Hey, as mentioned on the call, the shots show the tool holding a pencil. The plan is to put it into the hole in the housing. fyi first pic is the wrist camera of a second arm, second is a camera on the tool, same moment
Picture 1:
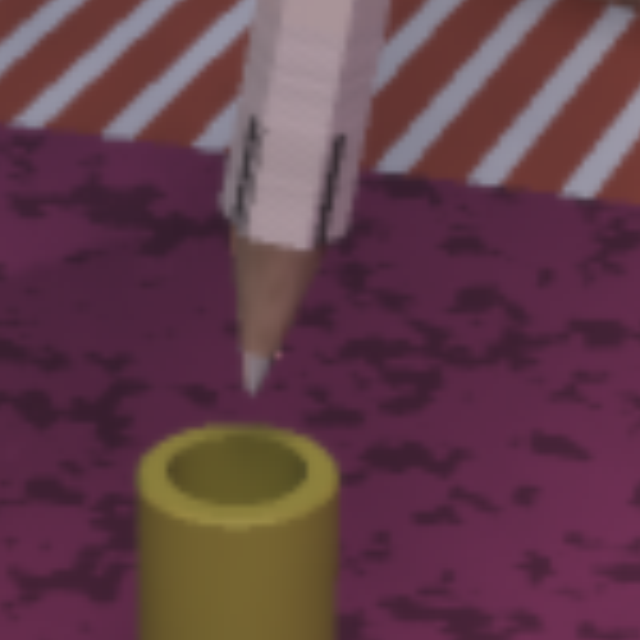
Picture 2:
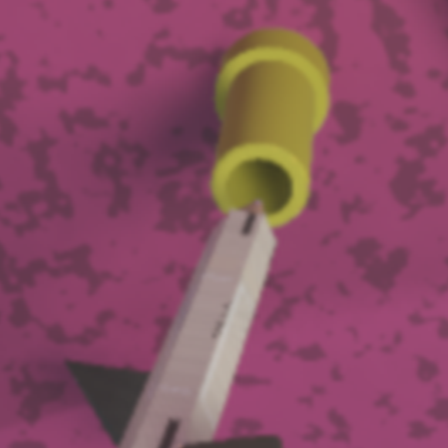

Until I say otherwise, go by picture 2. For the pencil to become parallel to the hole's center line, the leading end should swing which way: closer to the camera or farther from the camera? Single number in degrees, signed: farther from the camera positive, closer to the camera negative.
-8

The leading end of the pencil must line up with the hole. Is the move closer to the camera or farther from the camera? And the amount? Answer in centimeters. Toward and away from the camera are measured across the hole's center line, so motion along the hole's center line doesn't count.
0.1 cm farther

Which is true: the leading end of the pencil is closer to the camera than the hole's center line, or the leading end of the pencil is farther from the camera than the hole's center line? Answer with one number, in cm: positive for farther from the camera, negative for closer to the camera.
-0.1

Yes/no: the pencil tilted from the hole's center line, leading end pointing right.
Yes
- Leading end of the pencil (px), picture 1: [251, 389]
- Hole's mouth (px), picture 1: [237, 470]
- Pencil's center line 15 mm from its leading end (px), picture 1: [288, 192]
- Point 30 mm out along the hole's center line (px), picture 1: [237, 66]
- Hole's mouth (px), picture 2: [259, 187]
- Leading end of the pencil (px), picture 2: [256, 203]
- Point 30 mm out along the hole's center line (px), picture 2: [245, 299]
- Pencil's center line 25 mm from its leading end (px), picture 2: [230, 273]
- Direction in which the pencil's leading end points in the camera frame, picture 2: [0.03, -0.36, 0.93]
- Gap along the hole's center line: 0.7 cm
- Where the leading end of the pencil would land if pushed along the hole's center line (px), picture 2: [259, 180]
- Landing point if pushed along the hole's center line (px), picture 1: [251, 475]

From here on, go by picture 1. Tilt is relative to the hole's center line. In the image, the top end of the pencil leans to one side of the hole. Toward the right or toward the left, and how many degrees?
Toward the right, 9°

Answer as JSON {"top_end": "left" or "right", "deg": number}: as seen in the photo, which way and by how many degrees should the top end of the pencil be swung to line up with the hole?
{"top_end": "left", "deg": 9}
